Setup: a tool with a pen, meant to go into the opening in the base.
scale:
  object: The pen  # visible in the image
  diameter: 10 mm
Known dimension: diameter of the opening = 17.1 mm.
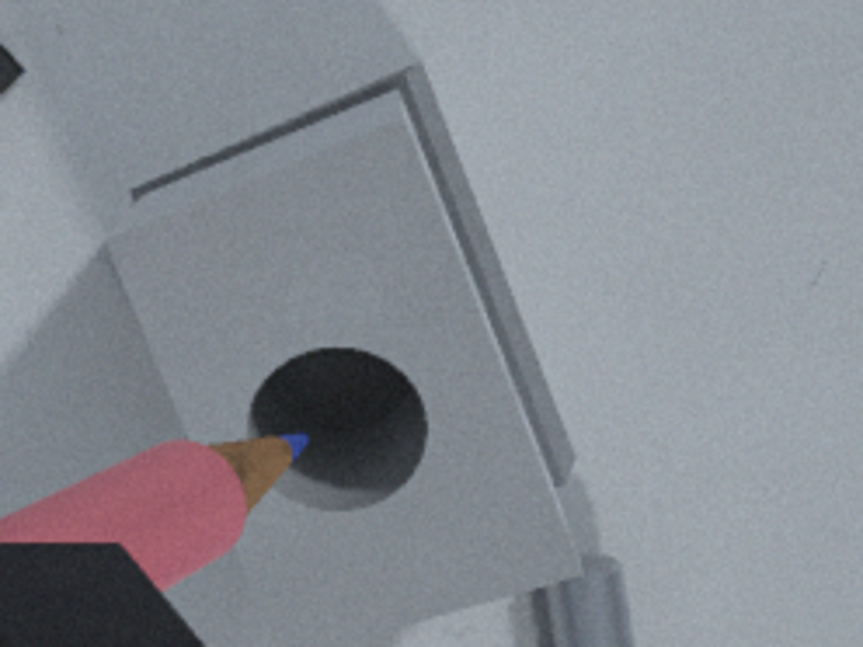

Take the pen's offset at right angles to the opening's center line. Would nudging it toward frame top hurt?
Yes
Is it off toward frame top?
Yes
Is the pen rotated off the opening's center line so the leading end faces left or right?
Right
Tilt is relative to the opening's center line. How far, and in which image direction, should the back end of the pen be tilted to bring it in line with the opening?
21° to the right
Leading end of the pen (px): [302, 439]
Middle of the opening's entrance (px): [335, 430]
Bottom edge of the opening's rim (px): [326, 511]
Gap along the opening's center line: 20.5 mm
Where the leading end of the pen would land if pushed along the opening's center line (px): [309, 383]
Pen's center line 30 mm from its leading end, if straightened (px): [288, 551]
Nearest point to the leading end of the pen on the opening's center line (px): [331, 492]
